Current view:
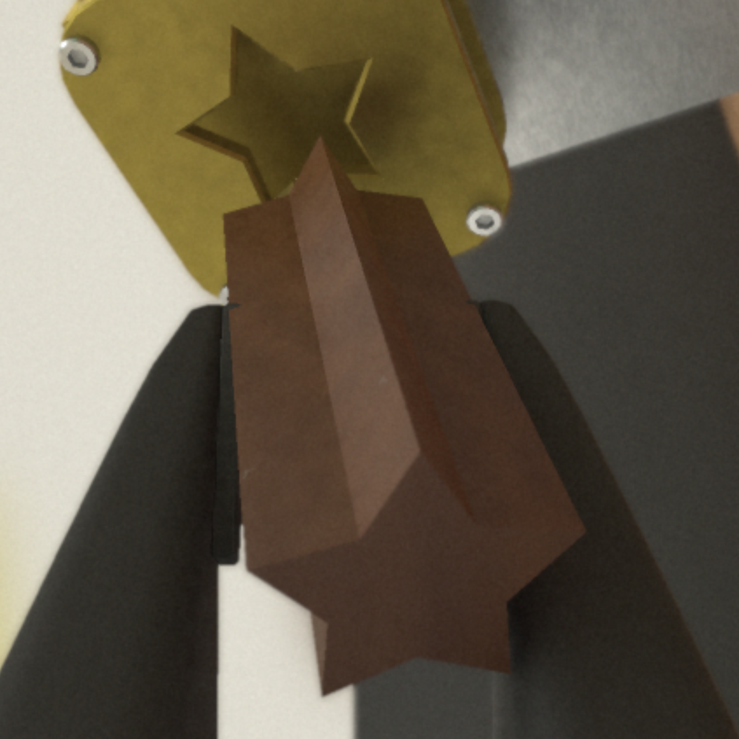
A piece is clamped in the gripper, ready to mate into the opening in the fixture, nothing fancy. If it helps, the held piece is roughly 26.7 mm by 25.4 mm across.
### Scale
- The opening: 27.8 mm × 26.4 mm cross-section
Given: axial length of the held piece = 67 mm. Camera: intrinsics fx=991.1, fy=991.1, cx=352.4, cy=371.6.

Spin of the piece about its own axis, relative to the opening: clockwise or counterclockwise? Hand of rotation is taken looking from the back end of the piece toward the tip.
clockwise

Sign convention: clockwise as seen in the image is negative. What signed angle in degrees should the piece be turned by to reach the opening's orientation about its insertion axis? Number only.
23

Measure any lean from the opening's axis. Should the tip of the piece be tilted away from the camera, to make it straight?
No

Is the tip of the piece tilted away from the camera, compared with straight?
Yes

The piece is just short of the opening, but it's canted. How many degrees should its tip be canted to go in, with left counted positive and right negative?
-9°

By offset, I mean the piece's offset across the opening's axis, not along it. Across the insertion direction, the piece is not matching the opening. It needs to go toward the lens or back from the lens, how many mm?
Toward the lens, 8.5 mm.

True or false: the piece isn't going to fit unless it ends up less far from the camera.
True

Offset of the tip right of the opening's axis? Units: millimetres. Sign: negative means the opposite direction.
7.8

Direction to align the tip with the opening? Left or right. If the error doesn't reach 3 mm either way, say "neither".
left
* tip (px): x=324, y=235
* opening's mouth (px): x=286, y=127
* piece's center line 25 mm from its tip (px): x=349, y=328
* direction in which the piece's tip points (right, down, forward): [-0.13, -0.54, 0.83]
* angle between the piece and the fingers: 36°
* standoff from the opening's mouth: 11.1 mm
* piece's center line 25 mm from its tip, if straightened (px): x=306, y=361
